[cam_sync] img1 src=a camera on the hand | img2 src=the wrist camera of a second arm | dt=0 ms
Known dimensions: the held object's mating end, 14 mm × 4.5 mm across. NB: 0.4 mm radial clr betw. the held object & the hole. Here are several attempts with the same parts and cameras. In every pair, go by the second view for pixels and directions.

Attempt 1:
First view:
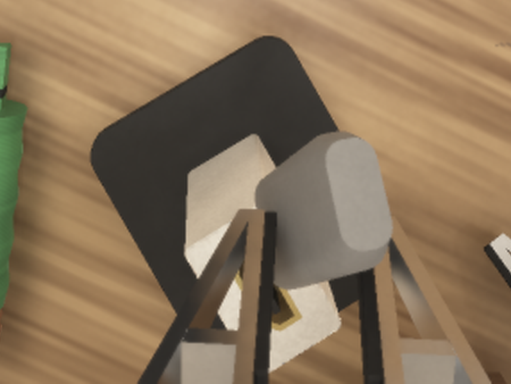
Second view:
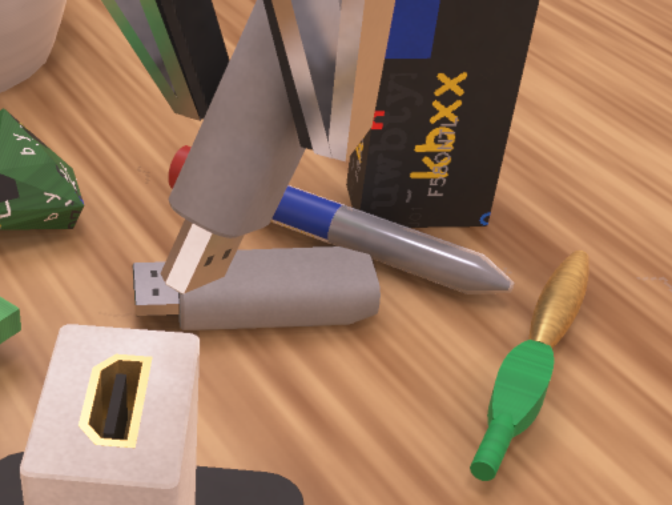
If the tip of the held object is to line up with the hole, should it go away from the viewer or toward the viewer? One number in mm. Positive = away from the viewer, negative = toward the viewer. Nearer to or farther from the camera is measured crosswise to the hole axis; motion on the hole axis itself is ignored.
-10.7

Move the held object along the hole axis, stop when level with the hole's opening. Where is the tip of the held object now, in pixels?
(188, 343)

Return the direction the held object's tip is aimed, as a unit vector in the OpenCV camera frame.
[-0.40, 0.82, 0.41]

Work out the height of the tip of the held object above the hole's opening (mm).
11.0 mm

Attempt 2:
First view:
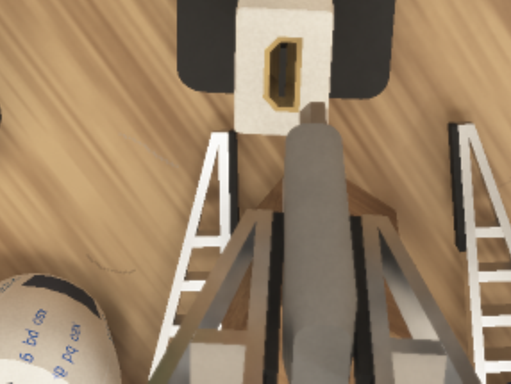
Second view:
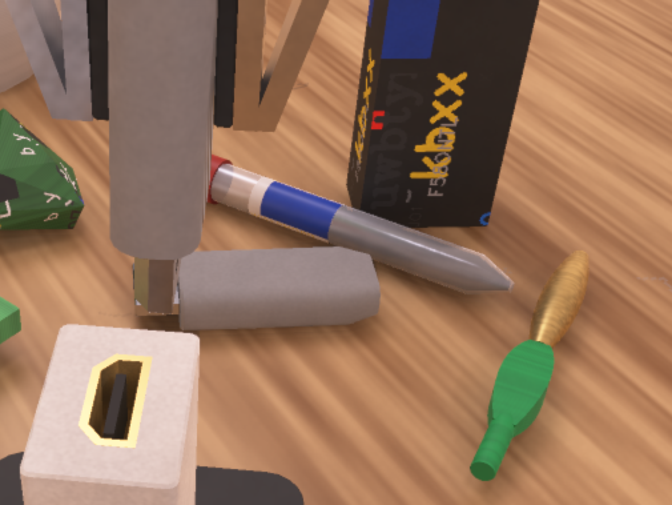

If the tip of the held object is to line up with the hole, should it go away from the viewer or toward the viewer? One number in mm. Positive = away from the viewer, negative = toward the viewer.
0.7

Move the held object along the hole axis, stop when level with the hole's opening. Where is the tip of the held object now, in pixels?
(159, 401)

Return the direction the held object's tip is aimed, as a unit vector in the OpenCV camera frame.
[-0.02, 0.70, 0.72]

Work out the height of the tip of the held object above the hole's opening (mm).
20.1 mm

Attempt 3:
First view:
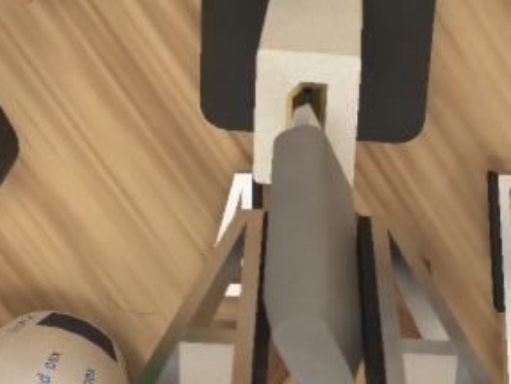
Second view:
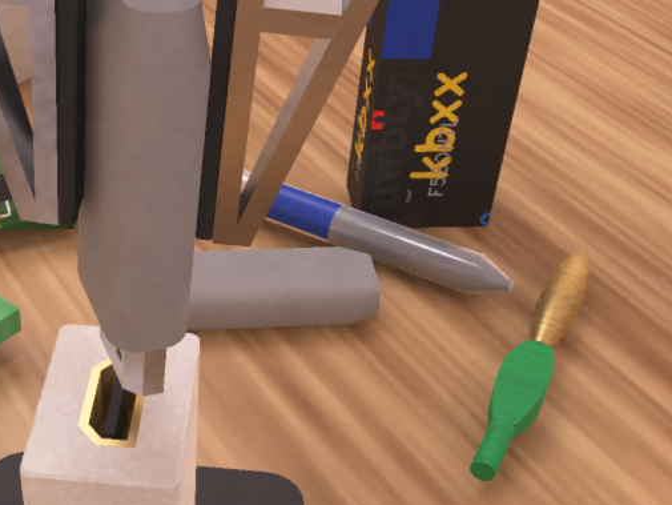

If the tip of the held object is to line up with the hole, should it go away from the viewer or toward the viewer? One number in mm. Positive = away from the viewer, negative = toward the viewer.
-0.4

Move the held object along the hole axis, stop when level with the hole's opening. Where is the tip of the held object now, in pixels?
(129, 395)

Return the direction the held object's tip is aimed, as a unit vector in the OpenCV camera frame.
[-0.06, 0.72, 0.70]

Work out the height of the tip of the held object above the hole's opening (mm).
6.1 mm

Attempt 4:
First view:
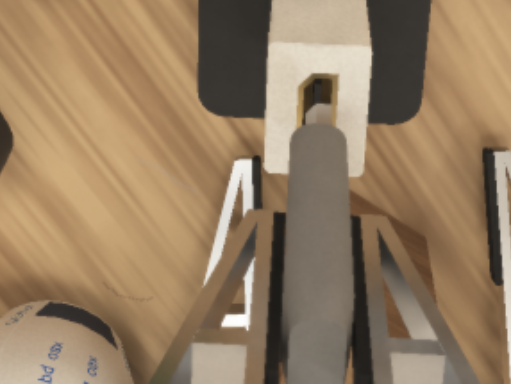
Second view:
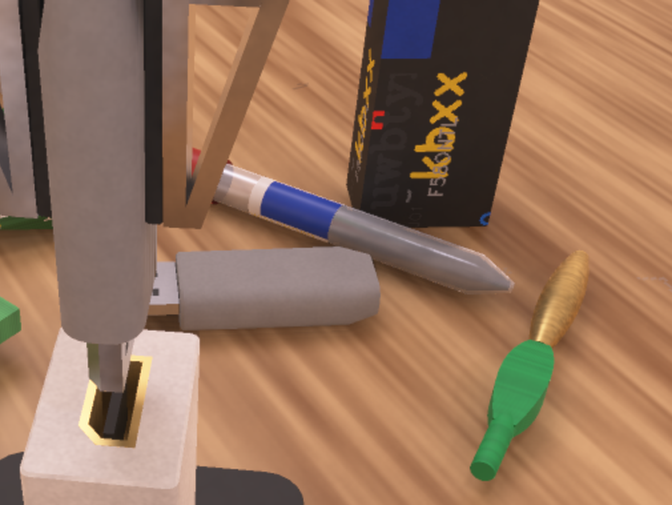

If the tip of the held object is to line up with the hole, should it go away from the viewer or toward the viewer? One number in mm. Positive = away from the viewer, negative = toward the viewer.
0.0

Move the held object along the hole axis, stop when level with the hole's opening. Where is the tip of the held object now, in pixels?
(115, 398)

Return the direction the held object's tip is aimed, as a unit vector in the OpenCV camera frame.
[0.01, 0.73, 0.68]

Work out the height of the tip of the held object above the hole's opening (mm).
7.4 mm

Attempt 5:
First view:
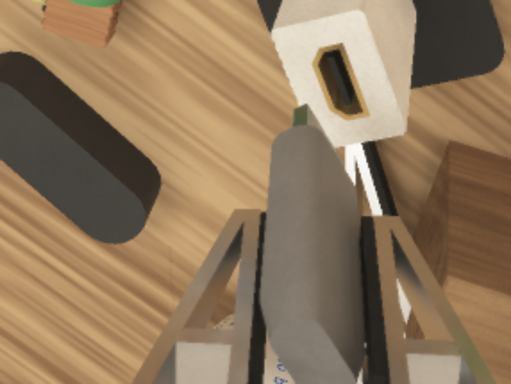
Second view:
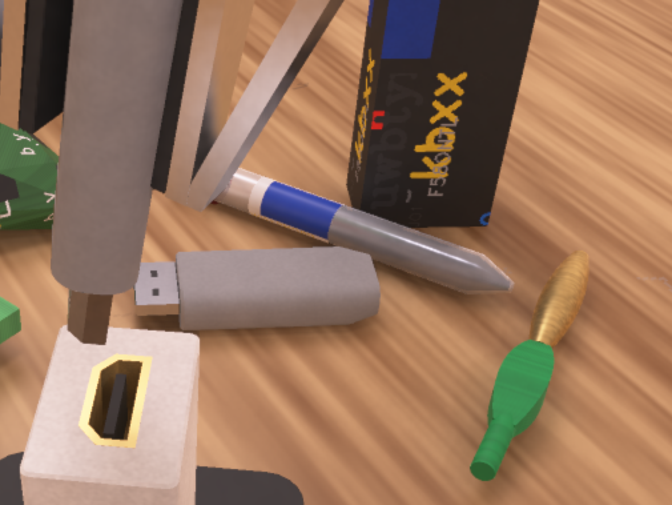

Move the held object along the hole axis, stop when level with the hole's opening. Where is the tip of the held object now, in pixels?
(92, 399)

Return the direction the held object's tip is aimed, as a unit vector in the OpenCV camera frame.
[-0.14, 0.70, 0.70]

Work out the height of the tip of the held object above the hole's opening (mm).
15.2 mm

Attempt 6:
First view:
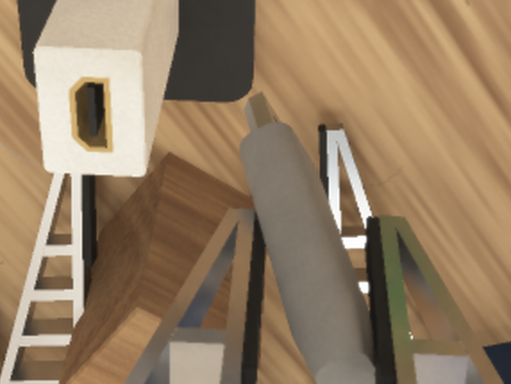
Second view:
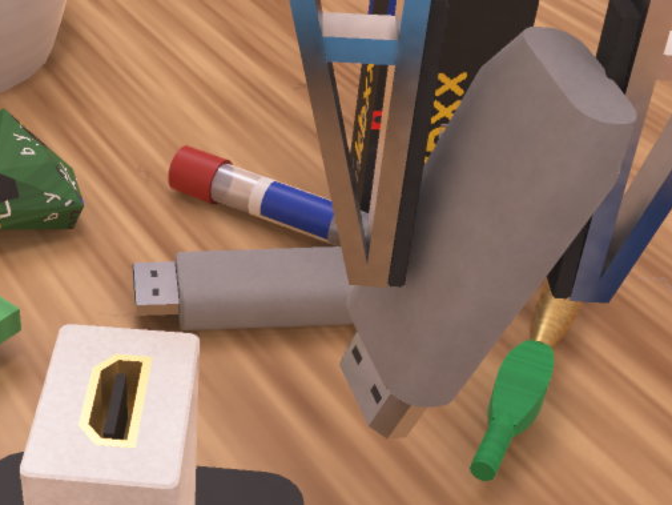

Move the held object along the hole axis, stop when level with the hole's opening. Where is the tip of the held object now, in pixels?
(366, 406)

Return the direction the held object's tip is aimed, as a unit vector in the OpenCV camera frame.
[-0.28, 0.62, 0.74]

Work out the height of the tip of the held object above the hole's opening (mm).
1.9 mm
